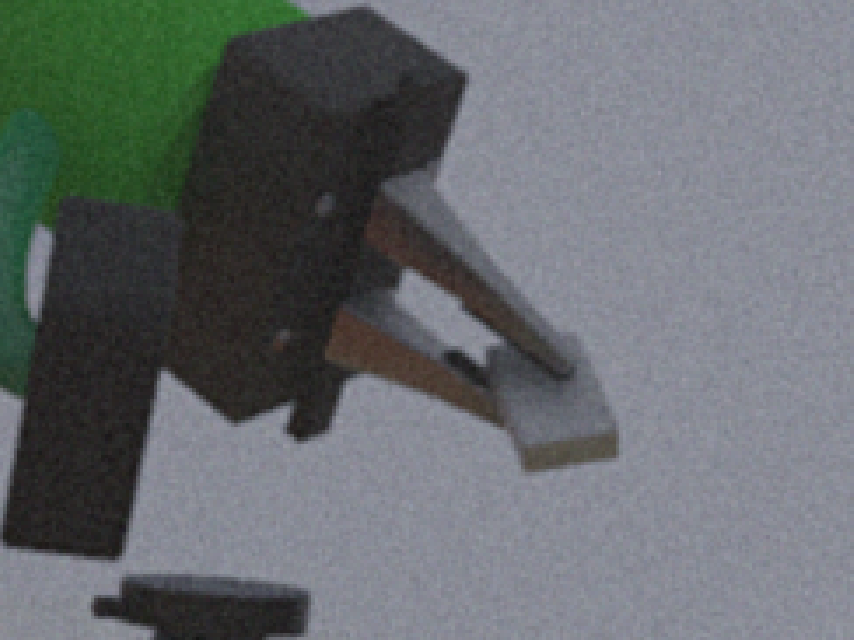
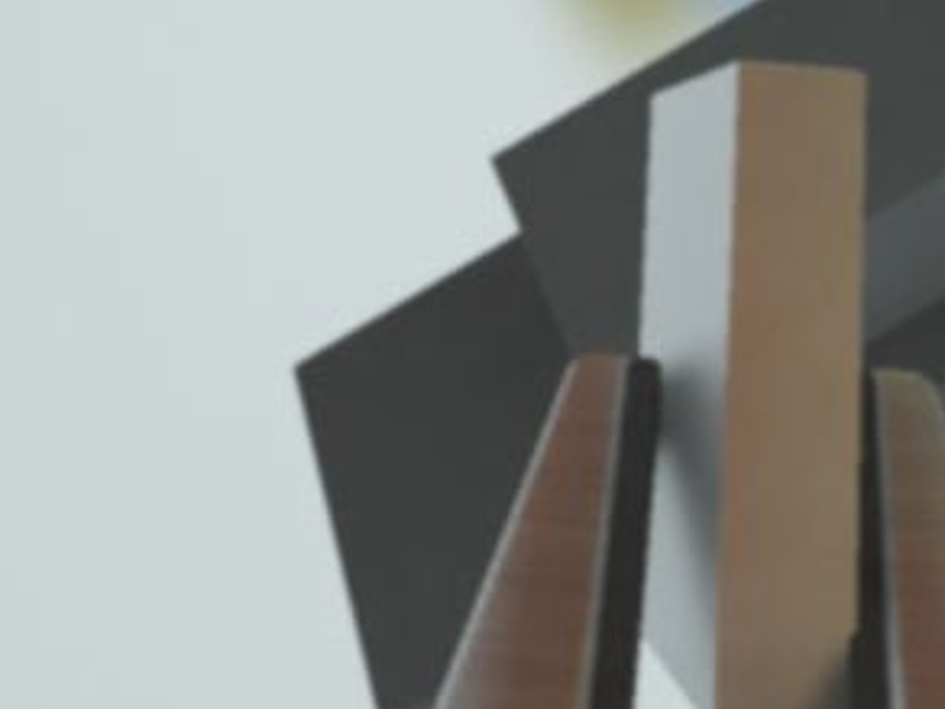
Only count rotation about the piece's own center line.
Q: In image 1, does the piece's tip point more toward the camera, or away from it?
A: Toward

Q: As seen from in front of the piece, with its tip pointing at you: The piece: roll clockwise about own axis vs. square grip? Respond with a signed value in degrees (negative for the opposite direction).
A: -18

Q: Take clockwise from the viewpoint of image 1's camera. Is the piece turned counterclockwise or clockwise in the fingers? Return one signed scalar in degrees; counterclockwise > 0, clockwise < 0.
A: 18
